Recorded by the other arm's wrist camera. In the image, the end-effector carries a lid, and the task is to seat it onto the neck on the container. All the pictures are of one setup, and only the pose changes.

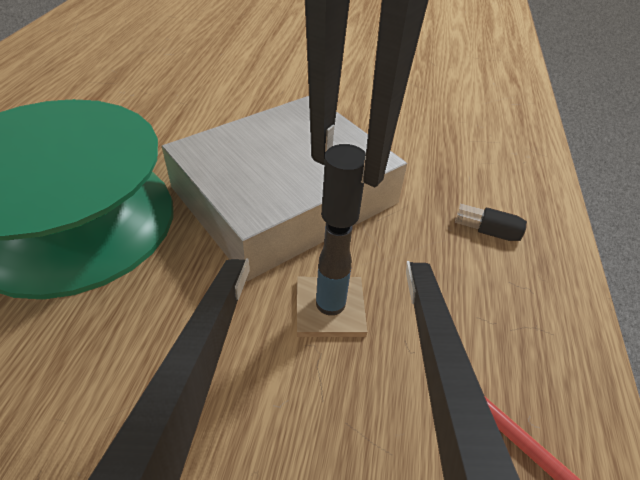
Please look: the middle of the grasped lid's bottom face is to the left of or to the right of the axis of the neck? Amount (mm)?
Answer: 0 mm

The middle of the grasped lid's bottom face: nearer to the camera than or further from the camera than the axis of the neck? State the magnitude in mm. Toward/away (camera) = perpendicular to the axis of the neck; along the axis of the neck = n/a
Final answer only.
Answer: 0 mm

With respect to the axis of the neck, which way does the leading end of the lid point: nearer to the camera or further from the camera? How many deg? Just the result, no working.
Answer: 0°

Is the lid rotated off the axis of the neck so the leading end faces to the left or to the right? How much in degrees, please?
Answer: 0°

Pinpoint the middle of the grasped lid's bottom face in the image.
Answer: (340, 214)

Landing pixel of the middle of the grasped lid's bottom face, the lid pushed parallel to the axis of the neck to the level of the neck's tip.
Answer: (339, 225)

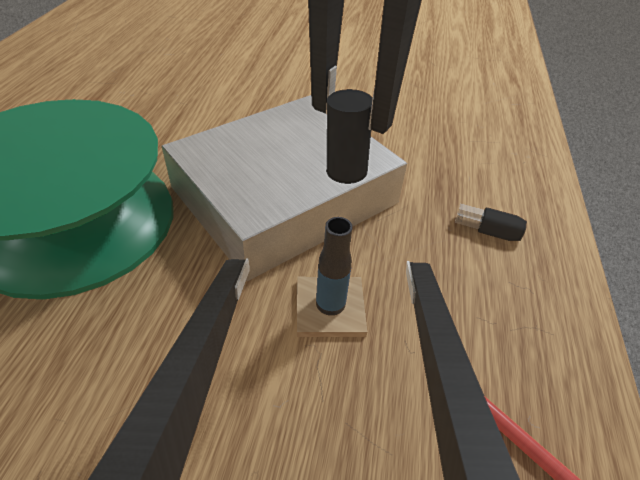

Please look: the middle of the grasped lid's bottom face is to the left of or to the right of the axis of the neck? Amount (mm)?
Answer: 1 mm right

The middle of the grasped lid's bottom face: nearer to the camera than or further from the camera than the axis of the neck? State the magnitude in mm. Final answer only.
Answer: 1 mm further

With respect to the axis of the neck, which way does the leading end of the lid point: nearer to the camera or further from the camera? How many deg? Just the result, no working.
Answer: 1° nearer

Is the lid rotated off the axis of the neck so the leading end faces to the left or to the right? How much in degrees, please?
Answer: 3° right

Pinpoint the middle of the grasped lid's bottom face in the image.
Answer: (346, 171)

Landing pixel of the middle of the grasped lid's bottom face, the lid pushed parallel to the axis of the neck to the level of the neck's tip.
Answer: (341, 223)

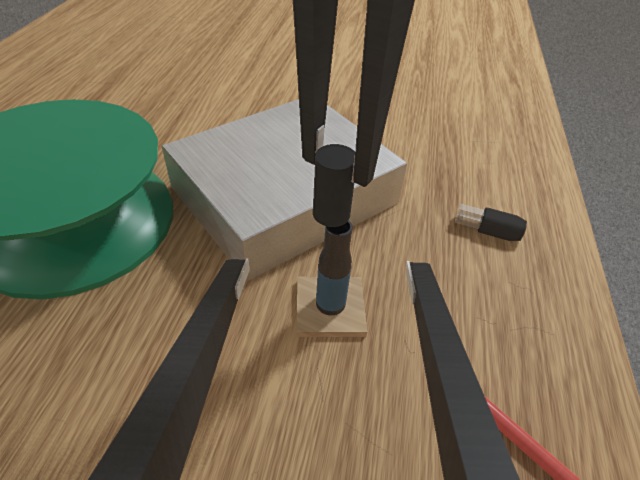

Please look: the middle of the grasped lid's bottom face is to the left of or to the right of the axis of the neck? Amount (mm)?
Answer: 4 mm left

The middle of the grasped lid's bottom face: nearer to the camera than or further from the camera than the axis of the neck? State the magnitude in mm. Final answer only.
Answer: 2 mm further

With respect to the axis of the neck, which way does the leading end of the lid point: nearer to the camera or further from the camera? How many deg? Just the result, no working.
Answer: 0°

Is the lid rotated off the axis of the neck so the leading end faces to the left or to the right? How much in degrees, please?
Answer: 0°

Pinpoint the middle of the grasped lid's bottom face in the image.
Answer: (331, 214)

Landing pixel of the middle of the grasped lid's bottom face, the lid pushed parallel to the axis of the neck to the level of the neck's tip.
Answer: (330, 222)

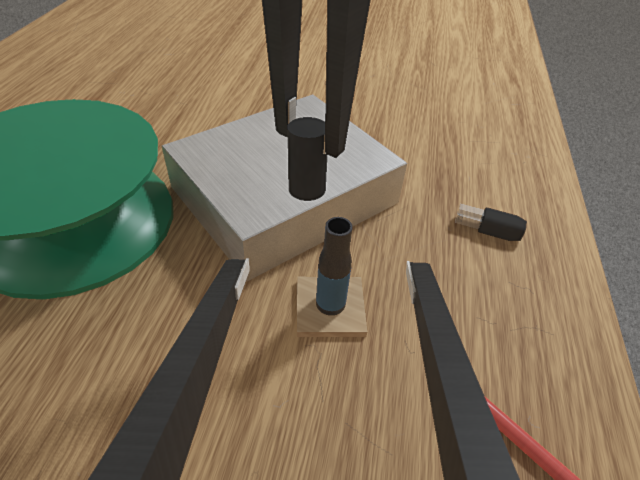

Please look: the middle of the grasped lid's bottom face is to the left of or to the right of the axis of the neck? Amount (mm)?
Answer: 15 mm left

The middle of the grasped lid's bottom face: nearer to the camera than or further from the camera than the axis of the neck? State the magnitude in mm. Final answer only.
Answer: 10 mm further

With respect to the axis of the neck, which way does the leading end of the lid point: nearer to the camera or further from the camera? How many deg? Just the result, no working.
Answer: 4° nearer

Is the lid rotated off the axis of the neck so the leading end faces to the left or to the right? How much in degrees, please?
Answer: 1° right

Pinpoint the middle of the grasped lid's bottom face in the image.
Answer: (307, 189)

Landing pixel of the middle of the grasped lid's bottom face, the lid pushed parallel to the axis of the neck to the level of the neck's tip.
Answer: (306, 207)

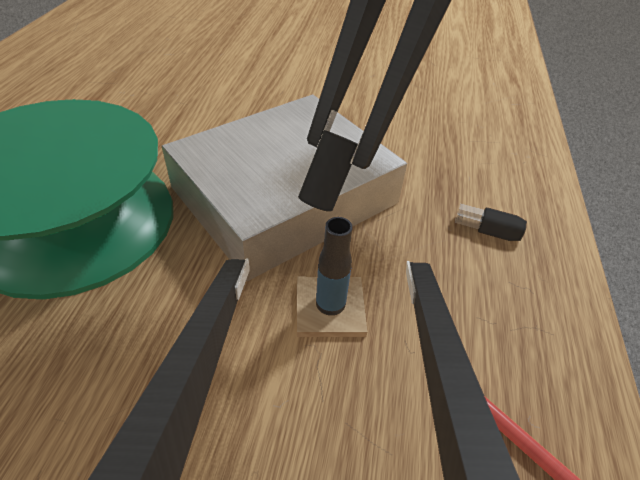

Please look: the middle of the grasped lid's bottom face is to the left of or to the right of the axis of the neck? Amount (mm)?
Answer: 11 mm left

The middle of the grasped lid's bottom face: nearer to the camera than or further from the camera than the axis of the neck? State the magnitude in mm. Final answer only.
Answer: 6 mm further

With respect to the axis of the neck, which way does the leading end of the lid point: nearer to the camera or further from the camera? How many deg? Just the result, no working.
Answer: 30° nearer

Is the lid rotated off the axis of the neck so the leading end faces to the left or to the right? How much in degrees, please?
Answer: 18° left

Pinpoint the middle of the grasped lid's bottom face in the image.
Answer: (315, 203)

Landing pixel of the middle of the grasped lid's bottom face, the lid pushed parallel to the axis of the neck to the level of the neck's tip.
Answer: (314, 214)

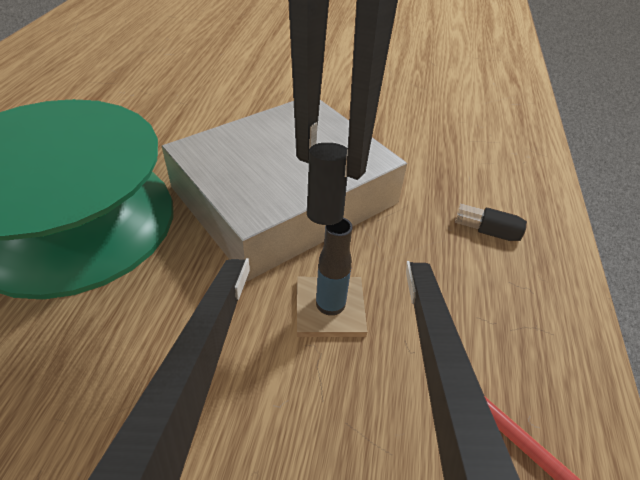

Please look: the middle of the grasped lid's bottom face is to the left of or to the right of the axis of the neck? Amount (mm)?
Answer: 6 mm left

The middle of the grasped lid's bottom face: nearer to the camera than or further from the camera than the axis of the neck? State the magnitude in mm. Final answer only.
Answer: 3 mm further

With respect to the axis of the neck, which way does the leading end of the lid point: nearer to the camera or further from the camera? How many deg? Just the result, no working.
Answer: 9° nearer

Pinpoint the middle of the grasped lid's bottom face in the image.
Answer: (325, 214)

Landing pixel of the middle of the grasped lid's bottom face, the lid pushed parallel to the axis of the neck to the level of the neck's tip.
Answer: (324, 219)

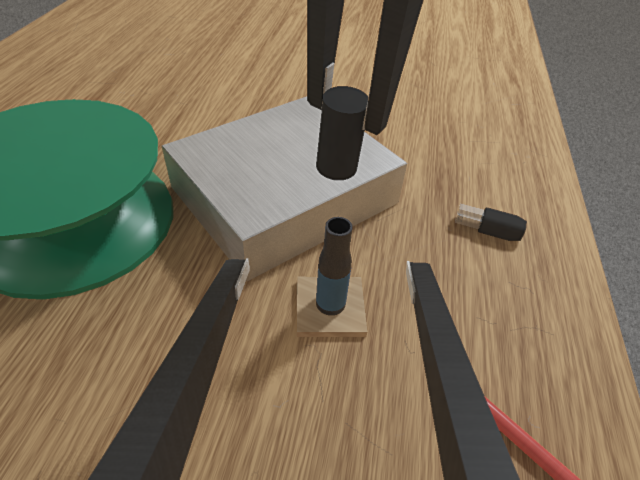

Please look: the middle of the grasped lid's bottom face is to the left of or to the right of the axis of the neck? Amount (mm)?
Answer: 3 mm left

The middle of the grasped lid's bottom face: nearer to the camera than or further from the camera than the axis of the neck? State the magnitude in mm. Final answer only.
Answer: 2 mm further

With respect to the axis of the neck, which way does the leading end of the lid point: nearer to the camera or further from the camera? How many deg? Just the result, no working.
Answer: 3° further

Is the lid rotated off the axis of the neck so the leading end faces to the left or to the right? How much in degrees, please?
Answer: 3° left

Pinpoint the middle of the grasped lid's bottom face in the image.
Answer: (336, 166)

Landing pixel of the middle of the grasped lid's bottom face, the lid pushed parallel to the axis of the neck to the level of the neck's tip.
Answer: (331, 222)

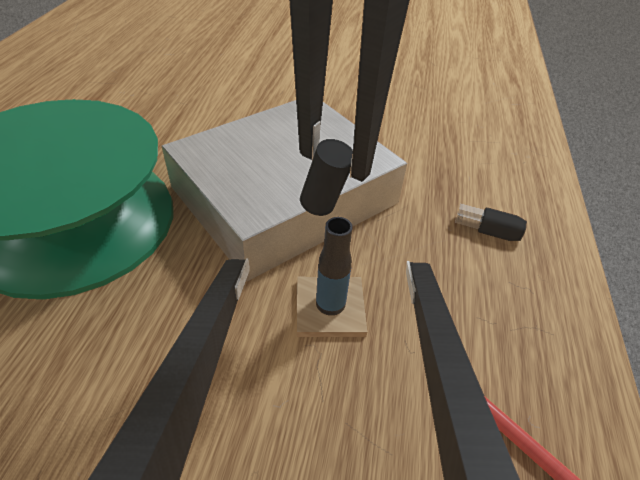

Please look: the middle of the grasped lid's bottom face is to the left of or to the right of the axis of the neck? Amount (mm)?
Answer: 10 mm left

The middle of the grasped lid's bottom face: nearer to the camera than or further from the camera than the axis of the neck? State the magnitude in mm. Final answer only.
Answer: 12 mm further

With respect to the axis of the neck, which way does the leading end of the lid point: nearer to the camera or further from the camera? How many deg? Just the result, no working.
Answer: 6° further

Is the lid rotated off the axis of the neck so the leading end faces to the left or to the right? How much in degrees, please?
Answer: 13° left

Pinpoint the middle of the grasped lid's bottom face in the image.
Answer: (317, 202)

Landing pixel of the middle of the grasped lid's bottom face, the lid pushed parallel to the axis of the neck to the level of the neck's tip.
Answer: (316, 206)
